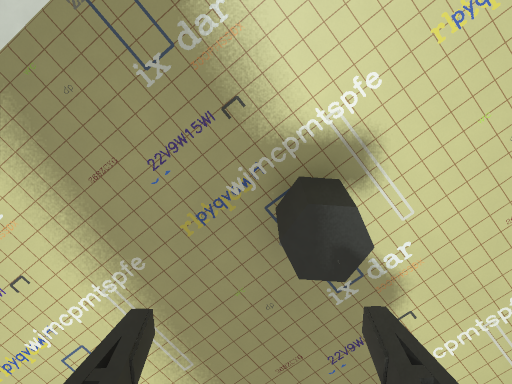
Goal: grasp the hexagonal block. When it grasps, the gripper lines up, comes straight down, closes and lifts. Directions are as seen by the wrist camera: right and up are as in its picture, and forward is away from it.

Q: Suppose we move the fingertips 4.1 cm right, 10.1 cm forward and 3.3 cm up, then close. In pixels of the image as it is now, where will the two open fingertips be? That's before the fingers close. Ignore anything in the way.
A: (294, 184) and (397, 183)

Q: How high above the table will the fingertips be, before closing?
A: 2.0 cm

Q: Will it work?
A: No

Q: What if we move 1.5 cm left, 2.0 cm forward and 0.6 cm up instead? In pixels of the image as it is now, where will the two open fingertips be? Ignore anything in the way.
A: (118, 279) and (290, 277)

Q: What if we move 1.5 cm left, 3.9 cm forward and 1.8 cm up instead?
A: (137, 229) and (286, 227)

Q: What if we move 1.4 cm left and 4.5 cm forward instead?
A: (145, 280) and (288, 279)

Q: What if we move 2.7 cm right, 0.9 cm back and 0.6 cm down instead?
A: (271, 366) and (502, 363)

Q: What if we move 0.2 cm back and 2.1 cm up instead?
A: (152, 229) and (364, 227)

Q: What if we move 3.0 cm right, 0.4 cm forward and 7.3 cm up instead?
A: (283, 11) and (484, 9)
